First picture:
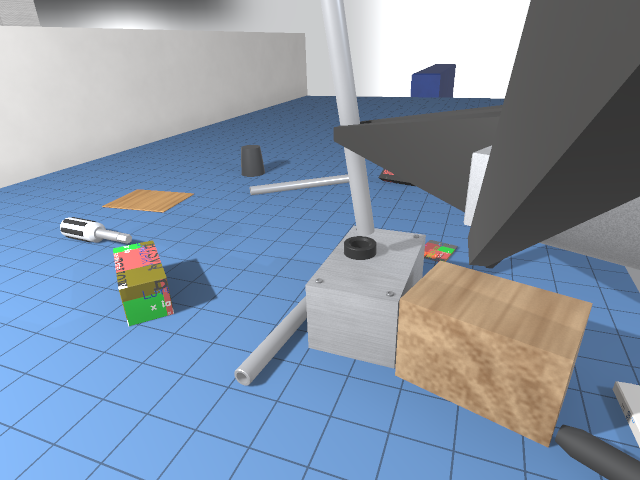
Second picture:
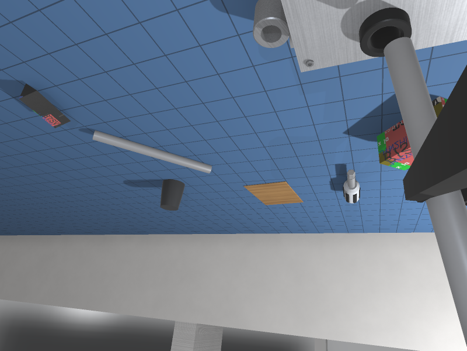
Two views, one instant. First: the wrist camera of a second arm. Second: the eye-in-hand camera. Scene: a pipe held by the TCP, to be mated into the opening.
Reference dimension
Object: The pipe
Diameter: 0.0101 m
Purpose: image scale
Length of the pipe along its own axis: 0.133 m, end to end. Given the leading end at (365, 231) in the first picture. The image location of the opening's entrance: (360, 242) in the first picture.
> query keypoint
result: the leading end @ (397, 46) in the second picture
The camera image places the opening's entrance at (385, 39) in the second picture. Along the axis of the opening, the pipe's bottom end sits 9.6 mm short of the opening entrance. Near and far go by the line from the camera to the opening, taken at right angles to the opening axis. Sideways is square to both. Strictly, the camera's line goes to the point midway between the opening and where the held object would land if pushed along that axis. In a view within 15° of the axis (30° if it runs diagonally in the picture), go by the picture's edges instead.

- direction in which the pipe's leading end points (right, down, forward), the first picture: [0.18, 0.86, 0.48]
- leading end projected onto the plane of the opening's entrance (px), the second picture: (394, 29)
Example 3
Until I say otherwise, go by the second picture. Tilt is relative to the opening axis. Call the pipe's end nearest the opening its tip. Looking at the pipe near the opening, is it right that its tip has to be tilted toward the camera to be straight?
No
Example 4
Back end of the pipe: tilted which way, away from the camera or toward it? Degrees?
Away from the camera, 8°
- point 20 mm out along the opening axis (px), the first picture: (360, 211)
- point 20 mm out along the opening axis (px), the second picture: (390, 76)
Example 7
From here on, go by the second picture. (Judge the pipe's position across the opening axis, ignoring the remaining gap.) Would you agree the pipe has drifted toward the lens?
Yes
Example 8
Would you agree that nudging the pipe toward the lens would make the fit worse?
Yes
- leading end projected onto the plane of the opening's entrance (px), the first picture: (365, 245)
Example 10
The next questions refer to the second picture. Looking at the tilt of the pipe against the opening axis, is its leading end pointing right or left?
left
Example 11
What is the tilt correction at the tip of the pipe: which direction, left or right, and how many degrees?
Right, 6°
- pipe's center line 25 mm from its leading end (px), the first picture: (360, 192)
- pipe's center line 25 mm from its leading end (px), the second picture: (414, 101)
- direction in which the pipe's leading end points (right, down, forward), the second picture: [-0.06, -0.94, 0.34]
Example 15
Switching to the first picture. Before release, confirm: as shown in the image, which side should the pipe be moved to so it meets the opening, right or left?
Left
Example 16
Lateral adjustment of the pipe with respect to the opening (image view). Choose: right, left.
Left
